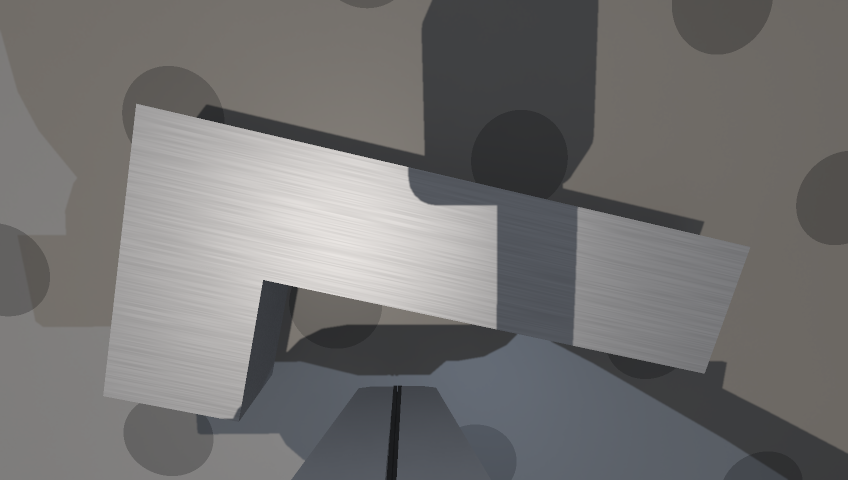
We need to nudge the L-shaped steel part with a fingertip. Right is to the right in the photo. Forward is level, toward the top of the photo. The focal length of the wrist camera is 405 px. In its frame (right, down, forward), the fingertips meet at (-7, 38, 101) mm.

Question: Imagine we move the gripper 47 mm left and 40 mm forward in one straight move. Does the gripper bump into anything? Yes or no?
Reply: Yes
